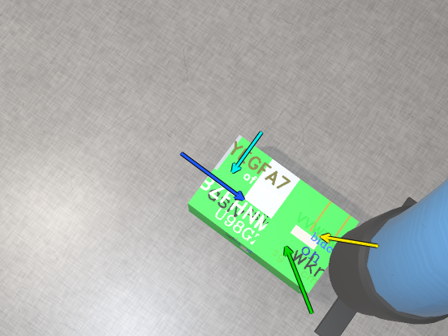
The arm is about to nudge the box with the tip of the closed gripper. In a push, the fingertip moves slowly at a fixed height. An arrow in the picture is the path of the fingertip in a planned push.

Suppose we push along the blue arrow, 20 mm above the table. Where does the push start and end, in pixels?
From (181, 153) to (242, 198)

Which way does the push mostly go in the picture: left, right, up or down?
right

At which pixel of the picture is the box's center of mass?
(269, 216)

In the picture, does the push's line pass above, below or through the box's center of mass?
Through it

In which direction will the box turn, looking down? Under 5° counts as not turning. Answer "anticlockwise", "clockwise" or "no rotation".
no rotation
